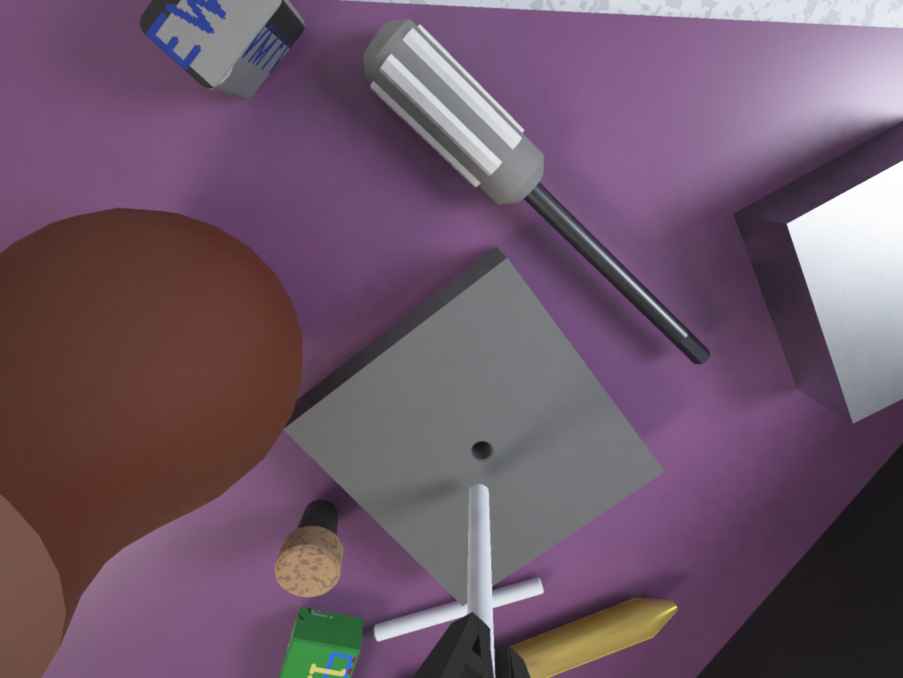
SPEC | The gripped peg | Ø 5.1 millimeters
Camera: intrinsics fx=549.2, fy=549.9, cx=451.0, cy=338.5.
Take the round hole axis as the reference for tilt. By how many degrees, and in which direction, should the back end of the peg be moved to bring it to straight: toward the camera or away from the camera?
3.2°, toward the camera

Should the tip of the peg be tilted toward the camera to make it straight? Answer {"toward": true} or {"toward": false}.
{"toward": false}

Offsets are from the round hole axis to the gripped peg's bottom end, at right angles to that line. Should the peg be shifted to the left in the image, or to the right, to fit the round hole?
It should be shifted to the right.

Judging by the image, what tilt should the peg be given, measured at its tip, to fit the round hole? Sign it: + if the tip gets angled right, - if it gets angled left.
-7.5°

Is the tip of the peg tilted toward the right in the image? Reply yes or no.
yes

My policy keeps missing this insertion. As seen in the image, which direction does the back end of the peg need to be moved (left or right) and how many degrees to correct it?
Right, 7.5 degrees

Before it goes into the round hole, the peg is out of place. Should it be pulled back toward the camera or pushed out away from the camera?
Pulled back
